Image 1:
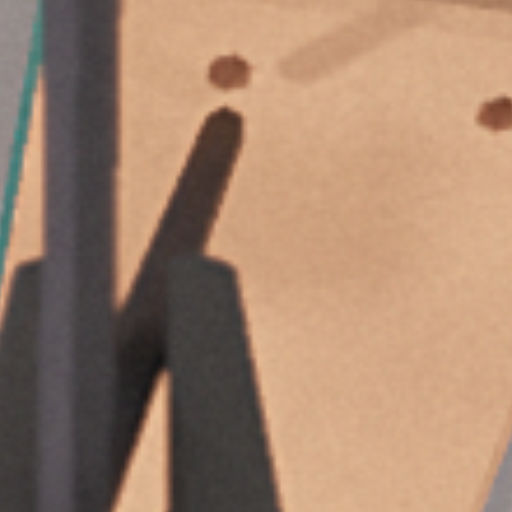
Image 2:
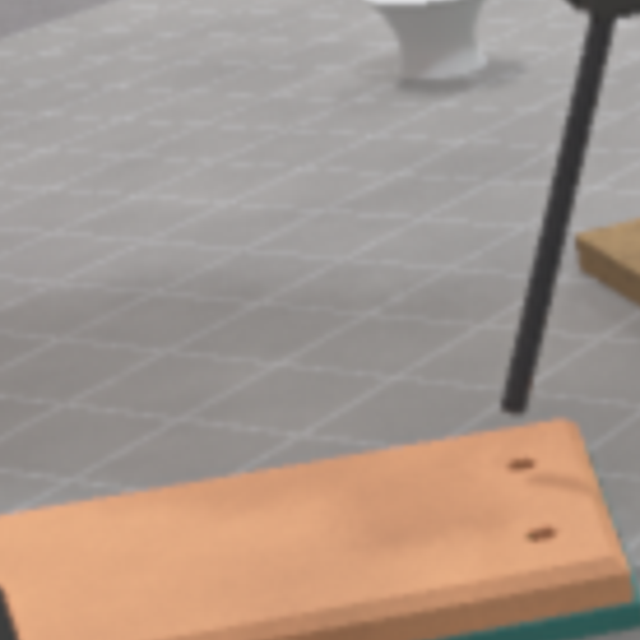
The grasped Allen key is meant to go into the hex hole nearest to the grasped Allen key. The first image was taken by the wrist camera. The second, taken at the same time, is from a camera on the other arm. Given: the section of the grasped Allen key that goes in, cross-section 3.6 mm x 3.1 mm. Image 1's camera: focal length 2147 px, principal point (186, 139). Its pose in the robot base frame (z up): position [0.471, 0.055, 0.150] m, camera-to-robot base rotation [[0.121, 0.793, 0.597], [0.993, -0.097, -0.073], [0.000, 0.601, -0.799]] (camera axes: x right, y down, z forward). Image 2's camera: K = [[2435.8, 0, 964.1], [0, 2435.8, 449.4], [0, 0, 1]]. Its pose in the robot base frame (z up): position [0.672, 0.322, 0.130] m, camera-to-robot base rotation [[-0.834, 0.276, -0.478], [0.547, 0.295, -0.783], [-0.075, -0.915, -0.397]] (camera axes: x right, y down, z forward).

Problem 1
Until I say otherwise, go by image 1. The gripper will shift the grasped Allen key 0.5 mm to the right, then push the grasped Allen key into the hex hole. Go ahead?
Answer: Not yet. Swing the grasped Allen key's rear end 5 deg to the right and 24 deg further from the camera, pivoting on its tip. Roll it 11 deg clockwise, as seen from its rear end. Then make that move, and guide it straight in.
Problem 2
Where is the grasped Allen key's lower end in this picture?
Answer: (225, 126)
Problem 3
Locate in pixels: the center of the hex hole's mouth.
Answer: (230, 74)
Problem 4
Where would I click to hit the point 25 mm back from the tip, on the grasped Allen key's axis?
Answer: (193, 208)
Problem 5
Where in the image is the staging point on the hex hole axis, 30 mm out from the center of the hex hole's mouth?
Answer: (237, 324)
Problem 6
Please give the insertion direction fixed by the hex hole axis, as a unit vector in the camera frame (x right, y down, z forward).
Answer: [0.00, -0.60, 0.80]
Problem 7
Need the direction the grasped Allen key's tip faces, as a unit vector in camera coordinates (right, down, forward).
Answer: [0.10, -0.23, 0.97]
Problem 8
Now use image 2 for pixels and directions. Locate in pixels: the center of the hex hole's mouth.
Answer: (521, 464)
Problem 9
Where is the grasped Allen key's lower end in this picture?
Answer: (512, 412)
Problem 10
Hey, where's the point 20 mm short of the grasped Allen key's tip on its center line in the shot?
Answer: (547, 260)
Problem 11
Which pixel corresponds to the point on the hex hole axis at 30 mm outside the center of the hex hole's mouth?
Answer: (485, 243)
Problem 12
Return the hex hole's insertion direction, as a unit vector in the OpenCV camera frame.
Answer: [0.07, 0.91, 0.40]
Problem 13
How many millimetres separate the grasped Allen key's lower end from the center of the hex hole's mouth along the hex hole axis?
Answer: 7.1 mm
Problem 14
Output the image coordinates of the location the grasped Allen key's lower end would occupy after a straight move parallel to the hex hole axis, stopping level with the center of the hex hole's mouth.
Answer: (520, 463)
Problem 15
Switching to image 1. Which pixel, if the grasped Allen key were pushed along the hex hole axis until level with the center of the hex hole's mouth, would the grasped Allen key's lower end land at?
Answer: (224, 73)
